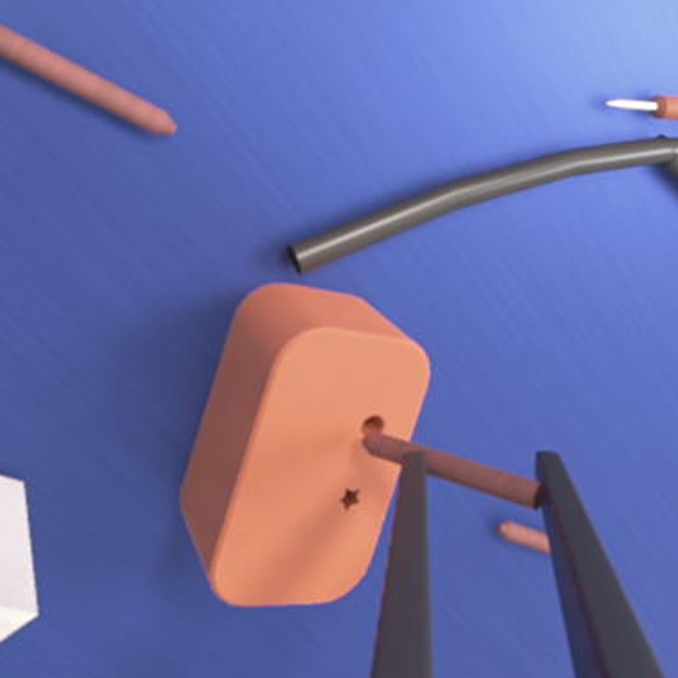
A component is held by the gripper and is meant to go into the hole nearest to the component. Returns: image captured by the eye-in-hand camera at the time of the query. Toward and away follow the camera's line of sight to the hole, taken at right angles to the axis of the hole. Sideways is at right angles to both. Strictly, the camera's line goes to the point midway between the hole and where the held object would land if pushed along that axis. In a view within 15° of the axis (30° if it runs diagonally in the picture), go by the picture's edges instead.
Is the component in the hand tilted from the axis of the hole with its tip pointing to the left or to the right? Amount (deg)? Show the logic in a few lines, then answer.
Tip at (363, 440)
30 mm back along its center line: (505, 485)
If it were straight, that would be at (441, 531)
The difference has a component of 79.6 px to the right
At about 6.17 px/mm, that's 79.6 / 6.17 = 12.9 mm
Its rear end leans asin(12.9 / 30) = 25° that way, so its tip points to the left
Answer: Left, 25°
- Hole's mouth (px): (372, 428)
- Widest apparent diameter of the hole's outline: 25 px
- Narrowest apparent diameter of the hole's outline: 20 px
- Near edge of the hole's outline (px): (366, 420)
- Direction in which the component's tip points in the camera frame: [-0.84, -0.09, 0.54]
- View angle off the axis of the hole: 39°
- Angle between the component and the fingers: 57°
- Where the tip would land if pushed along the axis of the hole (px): (358, 433)
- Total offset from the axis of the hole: 3.1 mm
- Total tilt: 30°
